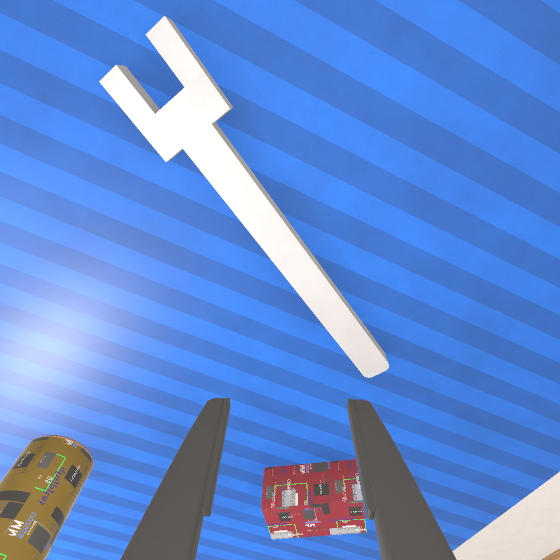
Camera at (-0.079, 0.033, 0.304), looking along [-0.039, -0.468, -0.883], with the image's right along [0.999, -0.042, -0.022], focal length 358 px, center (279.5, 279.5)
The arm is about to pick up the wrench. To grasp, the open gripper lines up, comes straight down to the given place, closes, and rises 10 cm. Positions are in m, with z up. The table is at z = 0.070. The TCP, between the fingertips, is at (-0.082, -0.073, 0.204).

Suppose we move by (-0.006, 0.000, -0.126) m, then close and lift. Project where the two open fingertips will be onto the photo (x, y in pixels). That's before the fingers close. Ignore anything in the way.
(247, 263) and (312, 263)

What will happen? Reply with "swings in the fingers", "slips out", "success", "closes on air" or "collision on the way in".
collision on the way in

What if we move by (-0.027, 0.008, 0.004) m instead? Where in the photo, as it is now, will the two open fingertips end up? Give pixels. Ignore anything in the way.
(153, 394) and (274, 395)

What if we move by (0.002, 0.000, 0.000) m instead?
(235, 401) and (352, 402)

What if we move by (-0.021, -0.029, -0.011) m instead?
(194, 429) and (293, 430)

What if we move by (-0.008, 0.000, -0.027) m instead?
(221, 356) and (320, 356)
